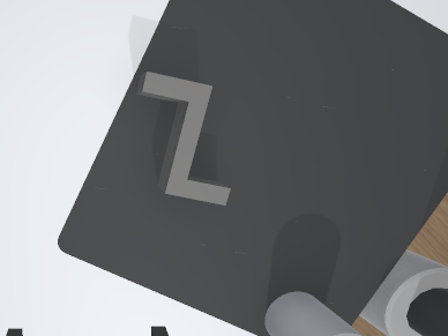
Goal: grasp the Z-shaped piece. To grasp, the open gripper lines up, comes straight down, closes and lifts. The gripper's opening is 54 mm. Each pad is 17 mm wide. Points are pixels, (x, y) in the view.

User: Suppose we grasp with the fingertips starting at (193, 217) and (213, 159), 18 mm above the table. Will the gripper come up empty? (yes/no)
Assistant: no
